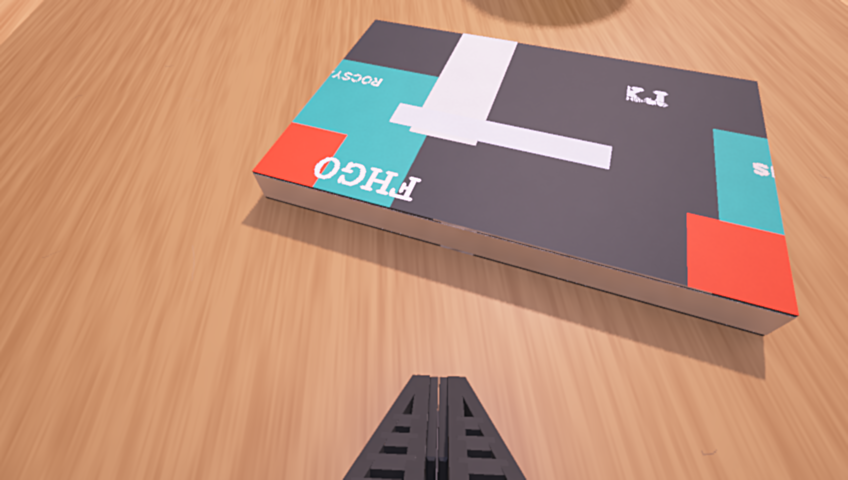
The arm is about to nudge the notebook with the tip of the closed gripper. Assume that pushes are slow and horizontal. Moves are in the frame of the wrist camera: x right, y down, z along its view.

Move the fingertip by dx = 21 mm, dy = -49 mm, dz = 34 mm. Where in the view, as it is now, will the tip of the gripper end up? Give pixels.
(503, 186)

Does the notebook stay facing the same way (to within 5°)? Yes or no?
Yes

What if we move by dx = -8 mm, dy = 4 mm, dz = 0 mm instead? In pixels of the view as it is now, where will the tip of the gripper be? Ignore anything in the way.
(403, 407)
